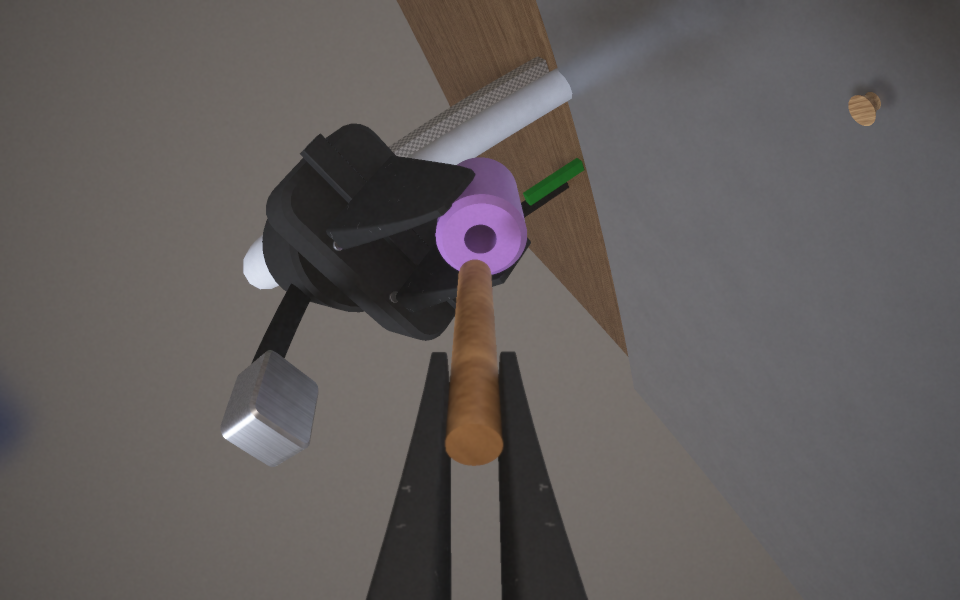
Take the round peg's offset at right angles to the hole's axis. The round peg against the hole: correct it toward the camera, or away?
toward the camera
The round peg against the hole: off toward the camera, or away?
away
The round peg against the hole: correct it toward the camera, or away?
toward the camera
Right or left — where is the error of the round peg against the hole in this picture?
Left
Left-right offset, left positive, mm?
2 mm
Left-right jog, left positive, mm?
-2 mm
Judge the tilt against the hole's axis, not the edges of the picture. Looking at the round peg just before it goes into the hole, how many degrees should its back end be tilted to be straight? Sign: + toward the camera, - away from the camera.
-8°
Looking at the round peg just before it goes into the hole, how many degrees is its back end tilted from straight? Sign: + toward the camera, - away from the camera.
+8°
